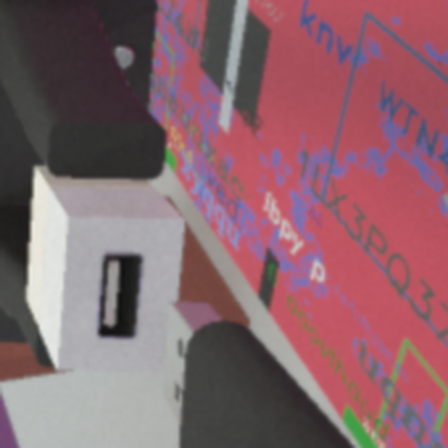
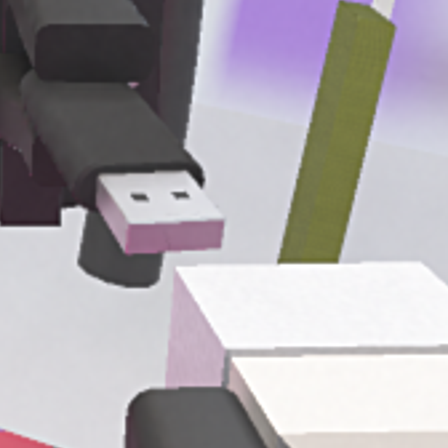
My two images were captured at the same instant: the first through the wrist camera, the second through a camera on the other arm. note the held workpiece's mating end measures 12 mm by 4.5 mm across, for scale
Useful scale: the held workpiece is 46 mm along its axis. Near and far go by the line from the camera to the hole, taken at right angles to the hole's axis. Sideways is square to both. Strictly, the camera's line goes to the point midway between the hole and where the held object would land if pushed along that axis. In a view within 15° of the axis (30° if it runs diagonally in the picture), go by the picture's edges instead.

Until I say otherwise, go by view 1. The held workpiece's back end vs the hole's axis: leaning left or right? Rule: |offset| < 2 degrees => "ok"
left
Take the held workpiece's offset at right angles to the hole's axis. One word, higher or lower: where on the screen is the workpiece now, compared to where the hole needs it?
higher
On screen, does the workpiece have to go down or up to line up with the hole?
Down
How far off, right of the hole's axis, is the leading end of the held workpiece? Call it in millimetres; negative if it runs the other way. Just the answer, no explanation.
1.2
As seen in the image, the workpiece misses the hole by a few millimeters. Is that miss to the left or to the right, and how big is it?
To the right, 1.2 mm
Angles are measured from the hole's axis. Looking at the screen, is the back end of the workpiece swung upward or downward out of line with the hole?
upward
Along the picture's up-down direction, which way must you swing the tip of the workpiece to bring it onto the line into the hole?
Upward
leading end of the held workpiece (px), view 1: x=185, y=350
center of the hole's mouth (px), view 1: x=119, y=296
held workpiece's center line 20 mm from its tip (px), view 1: x=244, y=436
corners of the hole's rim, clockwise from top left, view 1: x=103, y=253, x=142, y=254, x=135, y=338, x=97, y=337
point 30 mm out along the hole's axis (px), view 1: x=194, y=413
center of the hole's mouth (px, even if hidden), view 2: x=288, y=337
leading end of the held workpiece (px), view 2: x=176, y=236
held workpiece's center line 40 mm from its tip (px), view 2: x=79, y=100
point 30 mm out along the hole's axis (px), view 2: x=186, y=198
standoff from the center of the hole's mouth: 22.4 mm
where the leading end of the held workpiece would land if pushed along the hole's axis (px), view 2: x=249, y=348
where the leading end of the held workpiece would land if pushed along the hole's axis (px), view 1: x=130, y=272
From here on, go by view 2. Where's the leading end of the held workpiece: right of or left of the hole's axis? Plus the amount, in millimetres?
left, 3.7 mm
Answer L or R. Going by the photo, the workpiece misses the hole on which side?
L
